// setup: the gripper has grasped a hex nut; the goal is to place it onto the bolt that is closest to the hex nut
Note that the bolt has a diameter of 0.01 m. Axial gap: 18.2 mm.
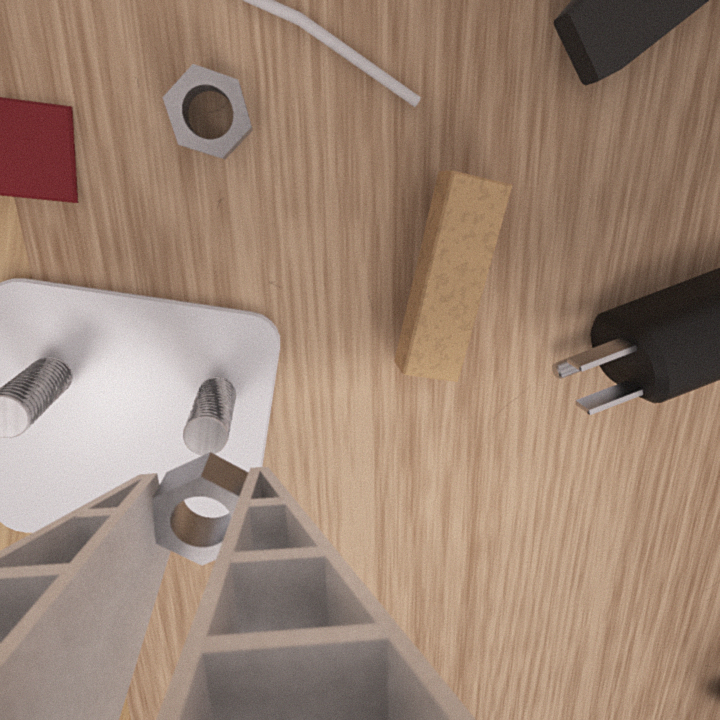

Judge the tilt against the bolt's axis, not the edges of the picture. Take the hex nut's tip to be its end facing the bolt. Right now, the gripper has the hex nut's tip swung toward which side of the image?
Right
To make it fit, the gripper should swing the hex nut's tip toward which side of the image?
Left
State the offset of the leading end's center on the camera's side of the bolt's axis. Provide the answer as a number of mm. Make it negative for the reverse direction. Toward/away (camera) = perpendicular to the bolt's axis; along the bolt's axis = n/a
-1.9
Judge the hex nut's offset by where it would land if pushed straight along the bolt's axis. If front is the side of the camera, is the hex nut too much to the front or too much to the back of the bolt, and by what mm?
Too much to the back, 1.9 mm.
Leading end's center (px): (211, 494)
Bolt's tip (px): (205, 436)
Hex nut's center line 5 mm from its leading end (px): (205, 510)
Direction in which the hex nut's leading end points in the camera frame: [-0.07, -0.34, 0.94]
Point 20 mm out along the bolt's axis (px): (191, 487)
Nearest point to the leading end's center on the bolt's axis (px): (193, 482)
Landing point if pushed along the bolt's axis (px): (220, 447)
